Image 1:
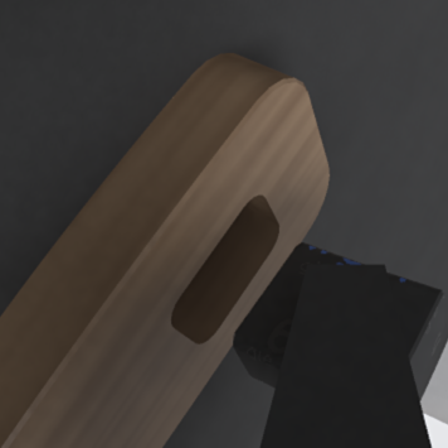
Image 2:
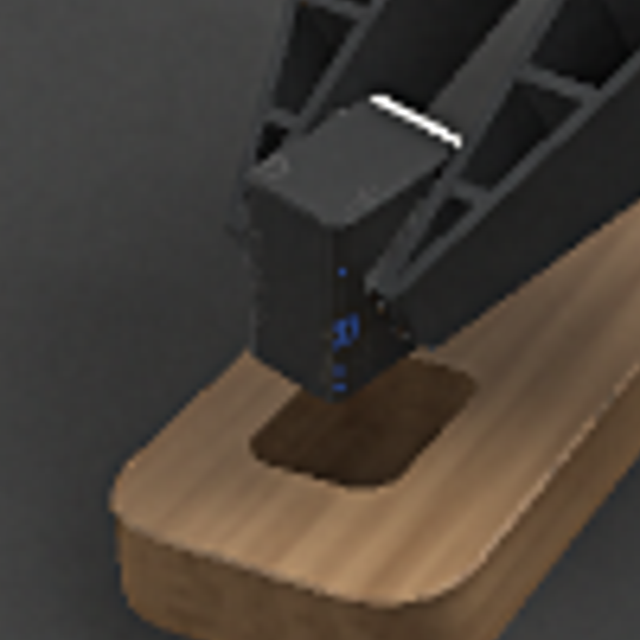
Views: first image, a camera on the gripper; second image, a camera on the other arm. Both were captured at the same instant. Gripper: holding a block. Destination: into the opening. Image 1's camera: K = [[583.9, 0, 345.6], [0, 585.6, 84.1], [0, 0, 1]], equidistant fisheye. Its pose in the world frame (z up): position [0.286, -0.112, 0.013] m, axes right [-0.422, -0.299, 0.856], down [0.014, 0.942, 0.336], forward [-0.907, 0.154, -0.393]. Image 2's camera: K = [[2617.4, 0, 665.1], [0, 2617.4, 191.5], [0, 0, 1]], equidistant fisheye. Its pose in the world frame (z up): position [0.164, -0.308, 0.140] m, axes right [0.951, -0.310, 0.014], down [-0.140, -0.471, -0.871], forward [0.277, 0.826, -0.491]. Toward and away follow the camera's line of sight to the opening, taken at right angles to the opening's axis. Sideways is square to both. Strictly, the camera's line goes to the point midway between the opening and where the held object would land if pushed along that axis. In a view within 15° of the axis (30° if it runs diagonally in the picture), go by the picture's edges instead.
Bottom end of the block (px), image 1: (275, 309)
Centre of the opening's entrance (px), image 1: (229, 272)
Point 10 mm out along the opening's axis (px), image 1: (278, 301)
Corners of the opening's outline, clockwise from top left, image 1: (259, 185), (283, 232), (204, 349), (162, 320)
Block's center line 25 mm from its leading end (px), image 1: (416, 365)
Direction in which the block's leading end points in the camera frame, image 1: [-0.88, -0.20, 0.43]
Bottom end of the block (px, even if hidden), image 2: (352, 336)
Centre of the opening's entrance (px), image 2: (364, 415)
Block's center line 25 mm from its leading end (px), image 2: (355, 158)
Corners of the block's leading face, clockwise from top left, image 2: (247, 353), (370, 269), (456, 319), (334, 407)
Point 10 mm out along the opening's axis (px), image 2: (360, 342)
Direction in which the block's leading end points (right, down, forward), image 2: [-0.08, 0.80, 0.60]
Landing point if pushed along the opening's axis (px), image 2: (357, 407)
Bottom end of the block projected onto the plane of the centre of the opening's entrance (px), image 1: (228, 281)
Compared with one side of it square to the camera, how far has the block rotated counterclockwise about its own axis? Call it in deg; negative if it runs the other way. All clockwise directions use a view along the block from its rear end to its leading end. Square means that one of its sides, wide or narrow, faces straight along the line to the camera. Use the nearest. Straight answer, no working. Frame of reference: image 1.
-23
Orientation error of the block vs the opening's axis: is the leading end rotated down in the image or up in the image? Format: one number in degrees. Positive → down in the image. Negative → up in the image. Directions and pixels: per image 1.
6
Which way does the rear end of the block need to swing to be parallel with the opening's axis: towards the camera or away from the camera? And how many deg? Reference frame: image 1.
Away, 6 degrees
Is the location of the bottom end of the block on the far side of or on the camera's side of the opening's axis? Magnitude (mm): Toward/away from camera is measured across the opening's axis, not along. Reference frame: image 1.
Far side, 1 mm
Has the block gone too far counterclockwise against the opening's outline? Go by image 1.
No
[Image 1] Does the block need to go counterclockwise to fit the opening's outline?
Yes
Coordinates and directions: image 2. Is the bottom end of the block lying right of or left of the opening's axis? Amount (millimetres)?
Left, 1 mm
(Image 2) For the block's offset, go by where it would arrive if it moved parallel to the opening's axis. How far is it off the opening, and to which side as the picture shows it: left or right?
1 mm to the left
